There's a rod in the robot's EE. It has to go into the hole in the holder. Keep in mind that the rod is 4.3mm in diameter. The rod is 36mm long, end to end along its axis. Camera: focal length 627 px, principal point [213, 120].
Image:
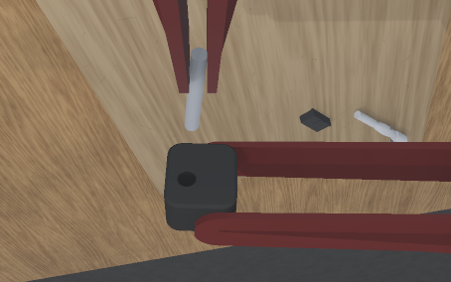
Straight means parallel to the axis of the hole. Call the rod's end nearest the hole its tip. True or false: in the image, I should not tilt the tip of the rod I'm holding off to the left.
True
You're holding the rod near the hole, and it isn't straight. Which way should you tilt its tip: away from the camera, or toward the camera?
toward
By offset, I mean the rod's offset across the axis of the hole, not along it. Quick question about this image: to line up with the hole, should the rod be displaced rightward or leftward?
It should be displaced leftward.
